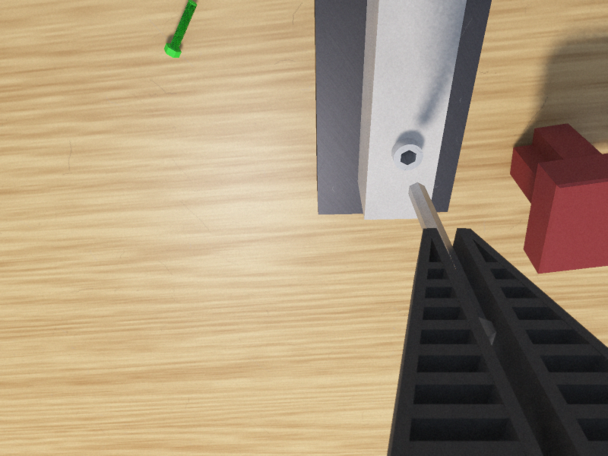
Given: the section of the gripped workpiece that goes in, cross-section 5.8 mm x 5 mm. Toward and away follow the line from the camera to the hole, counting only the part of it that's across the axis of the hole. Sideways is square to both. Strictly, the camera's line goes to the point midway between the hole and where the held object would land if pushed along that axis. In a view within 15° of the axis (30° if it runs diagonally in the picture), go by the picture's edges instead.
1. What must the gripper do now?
Swing the gripped workpiece's back end 4.1° away from the camera, pivoting on its tip. Move the gripped workpiece 1.2 mm right and 2.5 mm toward the camera. Then guide it straight in.
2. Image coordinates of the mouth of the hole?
[408, 157]
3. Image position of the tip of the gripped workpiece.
[416, 189]
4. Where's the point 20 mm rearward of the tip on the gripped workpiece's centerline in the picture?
[430, 222]
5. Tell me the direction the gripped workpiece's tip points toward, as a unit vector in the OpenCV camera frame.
[0.01, -0.55, 0.84]
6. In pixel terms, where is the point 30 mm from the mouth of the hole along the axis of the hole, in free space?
[426, 206]
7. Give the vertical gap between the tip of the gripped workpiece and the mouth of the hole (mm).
16.3 mm
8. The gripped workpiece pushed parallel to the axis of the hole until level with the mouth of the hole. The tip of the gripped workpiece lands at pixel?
[407, 164]
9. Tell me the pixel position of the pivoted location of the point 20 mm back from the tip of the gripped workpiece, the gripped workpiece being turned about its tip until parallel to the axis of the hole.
[429, 226]
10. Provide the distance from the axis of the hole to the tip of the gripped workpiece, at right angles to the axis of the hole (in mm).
2.8 mm
